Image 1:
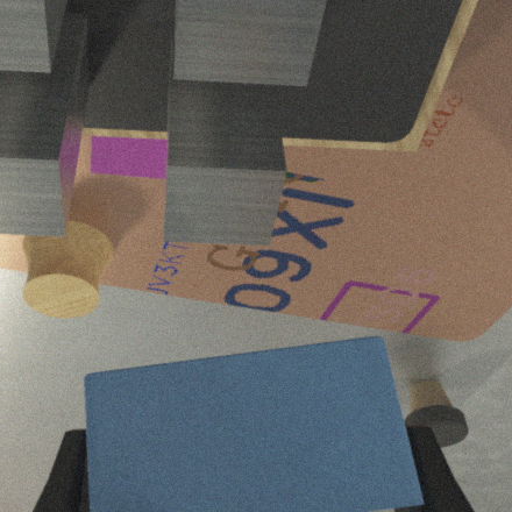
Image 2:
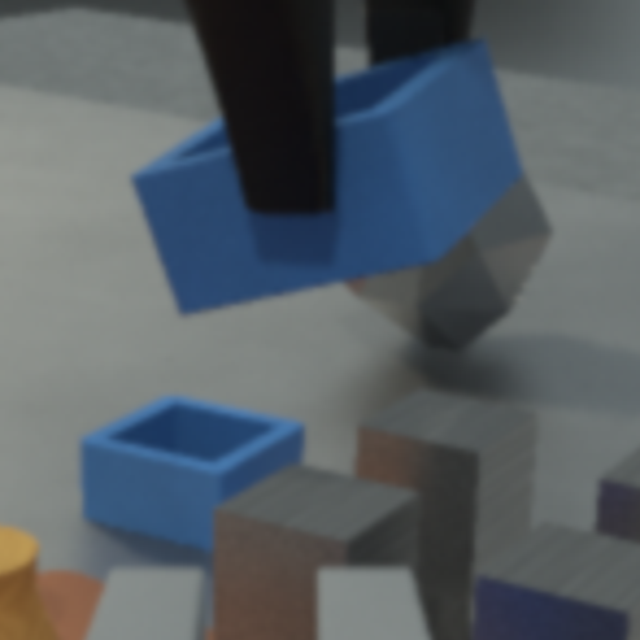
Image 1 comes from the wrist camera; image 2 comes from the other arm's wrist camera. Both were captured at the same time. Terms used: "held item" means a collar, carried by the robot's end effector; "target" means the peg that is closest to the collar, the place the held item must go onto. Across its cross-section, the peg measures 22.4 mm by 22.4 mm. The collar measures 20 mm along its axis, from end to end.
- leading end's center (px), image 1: (233, 380)
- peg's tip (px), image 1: (221, 208)
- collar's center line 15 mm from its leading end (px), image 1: (248, 487)
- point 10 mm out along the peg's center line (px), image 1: (223, 247)
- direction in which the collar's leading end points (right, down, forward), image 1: [-0.11, -0.88, 0.45]
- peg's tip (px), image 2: (318, 500)
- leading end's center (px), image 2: (355, 242)
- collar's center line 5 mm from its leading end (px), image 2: (344, 208)
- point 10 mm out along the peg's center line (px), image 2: (319, 436)
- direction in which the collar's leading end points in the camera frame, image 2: [0.31, 0.89, 0.34]
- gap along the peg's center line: 40 mm
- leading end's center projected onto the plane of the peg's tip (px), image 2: (347, 507)
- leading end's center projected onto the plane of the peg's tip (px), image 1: (224, 191)

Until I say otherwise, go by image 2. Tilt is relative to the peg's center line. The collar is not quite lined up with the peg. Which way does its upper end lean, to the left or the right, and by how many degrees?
To the left, 19°

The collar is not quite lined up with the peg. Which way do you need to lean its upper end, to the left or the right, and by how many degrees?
To the right, 19°

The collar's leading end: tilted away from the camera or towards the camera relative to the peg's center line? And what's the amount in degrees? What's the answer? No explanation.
towards, 2°

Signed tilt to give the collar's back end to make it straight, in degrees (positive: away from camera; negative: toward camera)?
-2°

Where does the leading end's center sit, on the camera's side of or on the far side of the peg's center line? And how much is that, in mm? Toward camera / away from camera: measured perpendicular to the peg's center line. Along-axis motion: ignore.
camera's side, 2 mm

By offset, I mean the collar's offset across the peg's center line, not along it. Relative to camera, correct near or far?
Far

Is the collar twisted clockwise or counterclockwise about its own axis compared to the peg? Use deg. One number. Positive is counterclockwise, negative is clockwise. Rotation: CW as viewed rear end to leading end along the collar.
8

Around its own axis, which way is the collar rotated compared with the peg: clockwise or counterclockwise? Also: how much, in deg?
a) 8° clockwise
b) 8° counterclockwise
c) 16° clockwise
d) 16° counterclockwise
b

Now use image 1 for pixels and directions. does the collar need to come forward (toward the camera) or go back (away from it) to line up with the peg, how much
back, 5 mm

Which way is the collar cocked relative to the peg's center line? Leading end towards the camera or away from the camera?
towards
